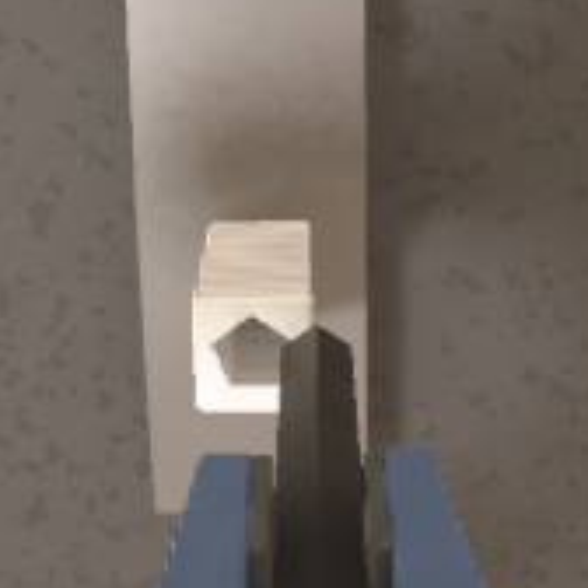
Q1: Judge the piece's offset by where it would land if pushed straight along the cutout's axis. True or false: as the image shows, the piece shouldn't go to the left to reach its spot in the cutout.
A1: False
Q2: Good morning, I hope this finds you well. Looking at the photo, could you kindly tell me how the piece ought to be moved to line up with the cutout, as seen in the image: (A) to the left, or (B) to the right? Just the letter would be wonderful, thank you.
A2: A
